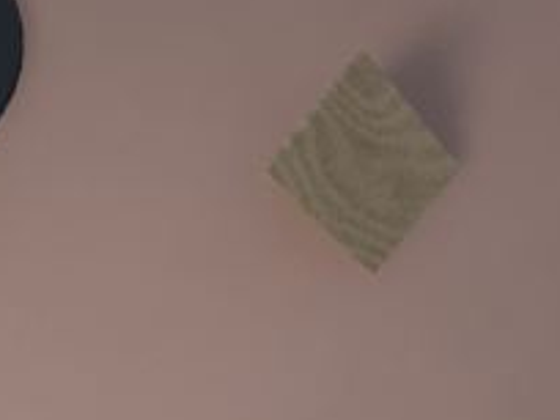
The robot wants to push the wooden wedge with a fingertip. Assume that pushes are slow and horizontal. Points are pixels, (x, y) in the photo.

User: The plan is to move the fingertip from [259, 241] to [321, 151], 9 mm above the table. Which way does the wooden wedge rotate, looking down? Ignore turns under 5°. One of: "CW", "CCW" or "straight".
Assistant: CW
